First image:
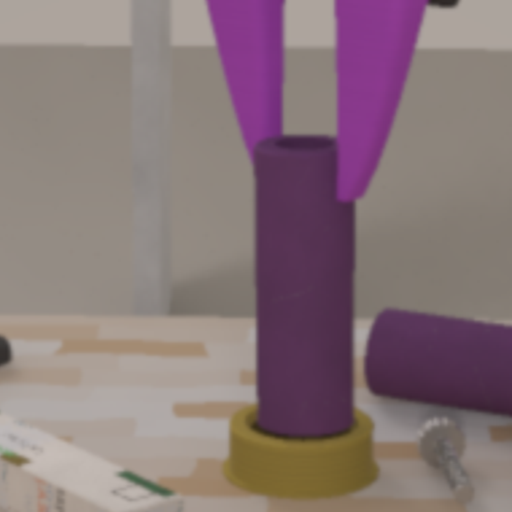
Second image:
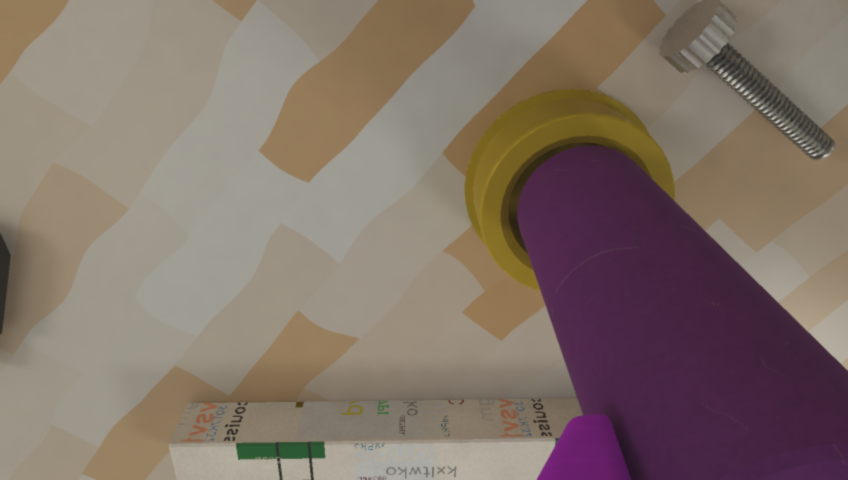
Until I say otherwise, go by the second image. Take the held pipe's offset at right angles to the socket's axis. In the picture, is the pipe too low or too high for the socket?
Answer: It's too high in the picture.

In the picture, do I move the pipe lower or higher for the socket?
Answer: Move it lower in the picture.

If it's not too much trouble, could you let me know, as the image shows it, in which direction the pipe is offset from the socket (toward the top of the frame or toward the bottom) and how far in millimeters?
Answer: Toward the top of the frame, 0.6 mm

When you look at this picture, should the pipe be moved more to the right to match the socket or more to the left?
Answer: left

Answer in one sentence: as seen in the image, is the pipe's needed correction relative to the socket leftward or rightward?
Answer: Its needed correction is leftward.

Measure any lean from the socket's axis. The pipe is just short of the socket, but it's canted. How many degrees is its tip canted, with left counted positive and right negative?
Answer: -2°
